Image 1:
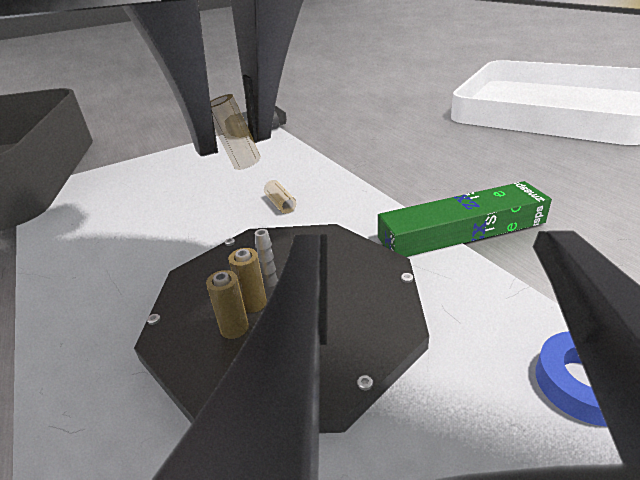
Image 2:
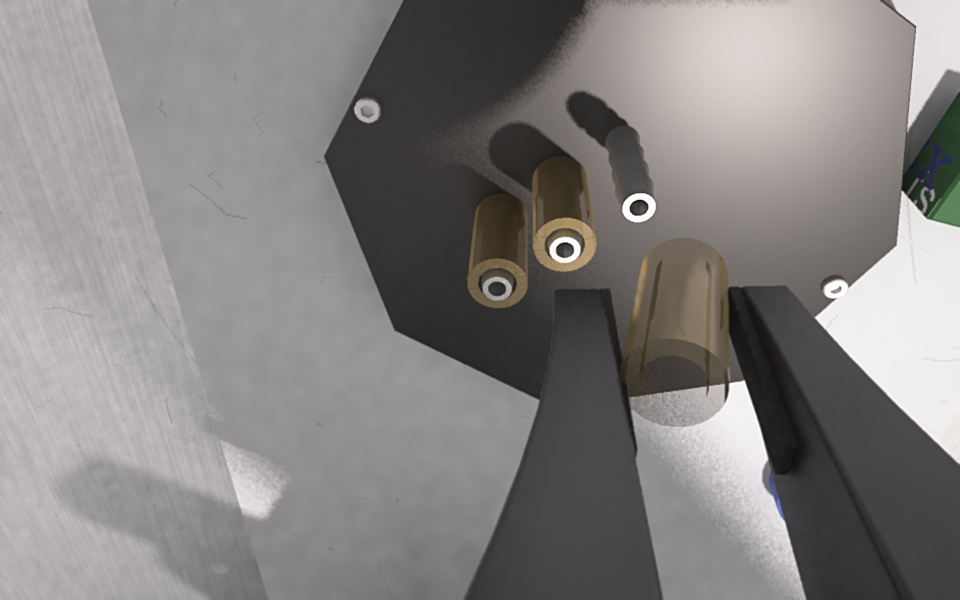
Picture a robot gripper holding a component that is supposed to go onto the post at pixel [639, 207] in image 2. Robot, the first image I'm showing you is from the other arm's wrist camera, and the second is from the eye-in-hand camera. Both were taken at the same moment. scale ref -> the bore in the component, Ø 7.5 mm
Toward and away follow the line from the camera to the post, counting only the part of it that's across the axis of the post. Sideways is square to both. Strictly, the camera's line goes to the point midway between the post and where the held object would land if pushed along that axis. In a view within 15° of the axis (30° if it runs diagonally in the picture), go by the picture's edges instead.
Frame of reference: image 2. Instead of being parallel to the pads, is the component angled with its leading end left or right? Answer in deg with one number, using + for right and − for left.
14
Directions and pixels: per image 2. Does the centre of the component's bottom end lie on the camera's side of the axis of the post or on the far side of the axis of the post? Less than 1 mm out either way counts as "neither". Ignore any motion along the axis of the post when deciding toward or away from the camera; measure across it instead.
camera's side
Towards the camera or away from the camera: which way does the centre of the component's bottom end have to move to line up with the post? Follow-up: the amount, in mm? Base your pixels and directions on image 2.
away, 5.1 mm
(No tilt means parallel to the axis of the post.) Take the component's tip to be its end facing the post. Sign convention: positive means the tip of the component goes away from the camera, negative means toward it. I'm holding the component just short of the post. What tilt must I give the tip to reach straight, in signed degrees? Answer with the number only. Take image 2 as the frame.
-10
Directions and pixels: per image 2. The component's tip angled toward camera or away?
away
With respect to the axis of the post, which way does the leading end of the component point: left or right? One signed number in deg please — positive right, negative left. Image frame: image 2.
10
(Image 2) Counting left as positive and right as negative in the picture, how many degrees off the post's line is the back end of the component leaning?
10°
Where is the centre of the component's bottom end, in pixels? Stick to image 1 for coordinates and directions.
[247, 162]
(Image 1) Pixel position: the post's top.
[261, 232]
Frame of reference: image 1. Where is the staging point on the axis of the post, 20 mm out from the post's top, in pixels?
[253, 190]
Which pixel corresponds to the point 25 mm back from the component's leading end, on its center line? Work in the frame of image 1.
[219, 103]
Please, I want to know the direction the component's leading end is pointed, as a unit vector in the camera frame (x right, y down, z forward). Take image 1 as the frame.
[0.32, 0.76, 0.56]
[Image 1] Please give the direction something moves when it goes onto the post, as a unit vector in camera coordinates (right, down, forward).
[0.08, 0.82, 0.57]
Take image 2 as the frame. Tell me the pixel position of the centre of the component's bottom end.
[683, 275]
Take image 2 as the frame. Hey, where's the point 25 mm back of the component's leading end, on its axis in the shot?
[673, 380]
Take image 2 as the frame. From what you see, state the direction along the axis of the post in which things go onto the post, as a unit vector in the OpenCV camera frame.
[0.05, -0.59, 0.80]
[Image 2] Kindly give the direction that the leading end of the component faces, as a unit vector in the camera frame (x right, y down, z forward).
[0.27, -0.49, 0.83]
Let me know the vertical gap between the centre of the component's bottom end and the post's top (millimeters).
29.6 mm
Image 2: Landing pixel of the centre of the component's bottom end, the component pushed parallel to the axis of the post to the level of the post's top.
[653, 176]
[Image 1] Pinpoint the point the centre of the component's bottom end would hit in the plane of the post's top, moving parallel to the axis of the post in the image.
[259, 224]
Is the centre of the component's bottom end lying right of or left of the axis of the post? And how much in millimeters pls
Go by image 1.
left, 0.3 mm
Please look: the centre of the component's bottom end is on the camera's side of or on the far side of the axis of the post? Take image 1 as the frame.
far side
